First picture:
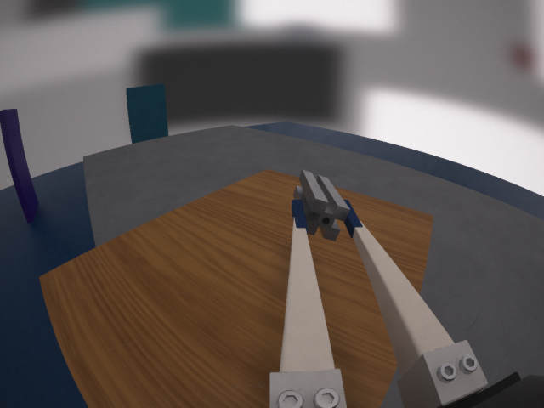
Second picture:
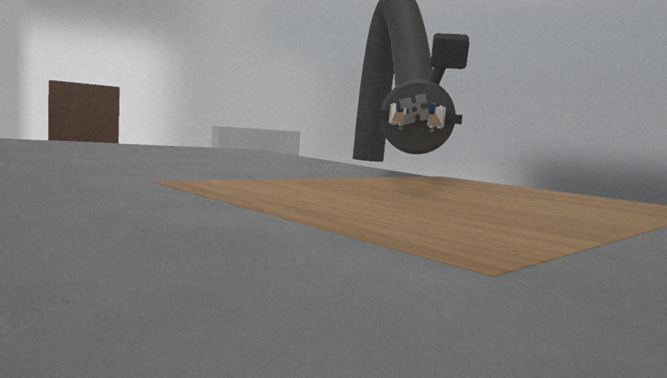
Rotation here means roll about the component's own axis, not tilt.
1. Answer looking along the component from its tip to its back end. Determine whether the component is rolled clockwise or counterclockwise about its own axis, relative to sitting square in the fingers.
Counterclockwise

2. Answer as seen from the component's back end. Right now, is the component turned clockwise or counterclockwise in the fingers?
Clockwise

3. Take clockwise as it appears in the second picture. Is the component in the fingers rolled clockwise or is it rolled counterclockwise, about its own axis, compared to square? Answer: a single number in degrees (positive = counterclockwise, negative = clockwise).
18

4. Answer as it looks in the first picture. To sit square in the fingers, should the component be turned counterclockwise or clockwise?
Counterclockwise
